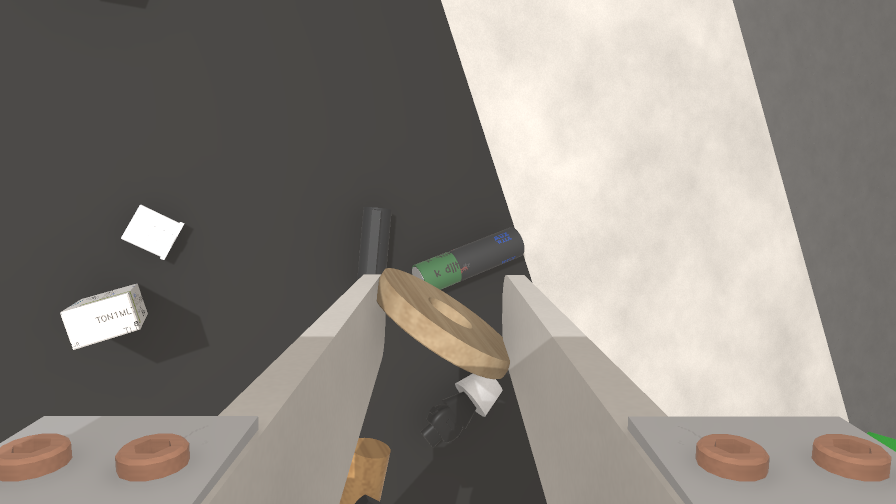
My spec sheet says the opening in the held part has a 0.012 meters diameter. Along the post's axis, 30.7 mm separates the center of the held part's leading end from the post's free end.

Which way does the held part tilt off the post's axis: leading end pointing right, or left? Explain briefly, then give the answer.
Leading end at (438, 330)
10 mm back along its center line: (462, 294)
If it were straight, that would be at (447, 288)
The difference has a component of 16.1 px right
At about 4.41 px/mm, that's 16.1 / 4.41 = 3.7 mm
Its rear end leans asin(3.7 / 10) = 22° that way, so its leading end points left
Final answer: left
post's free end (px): (370, 447)
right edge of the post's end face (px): (390, 451)
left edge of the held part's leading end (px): (372, 288)
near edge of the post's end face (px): (367, 457)
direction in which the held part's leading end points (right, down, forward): [-0.55, 0.83, 0.12]
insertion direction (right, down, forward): [-0.21, 0.97, 0.13]
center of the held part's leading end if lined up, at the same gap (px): (395, 322)
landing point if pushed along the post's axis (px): (411, 454)
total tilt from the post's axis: 21°
